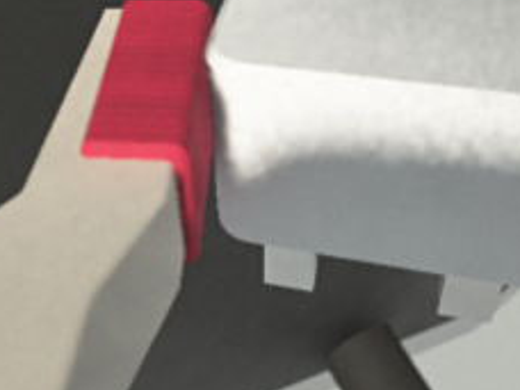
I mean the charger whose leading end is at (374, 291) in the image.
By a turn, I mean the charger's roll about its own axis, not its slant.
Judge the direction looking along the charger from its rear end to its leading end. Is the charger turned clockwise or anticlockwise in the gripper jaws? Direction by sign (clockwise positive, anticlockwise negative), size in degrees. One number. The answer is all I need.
9
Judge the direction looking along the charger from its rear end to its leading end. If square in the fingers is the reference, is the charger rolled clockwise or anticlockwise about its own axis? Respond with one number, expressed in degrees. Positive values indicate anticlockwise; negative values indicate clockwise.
-9
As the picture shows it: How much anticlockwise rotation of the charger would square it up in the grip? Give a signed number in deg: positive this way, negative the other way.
9
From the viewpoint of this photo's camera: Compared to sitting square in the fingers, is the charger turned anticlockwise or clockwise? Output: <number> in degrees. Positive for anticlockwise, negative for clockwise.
-9
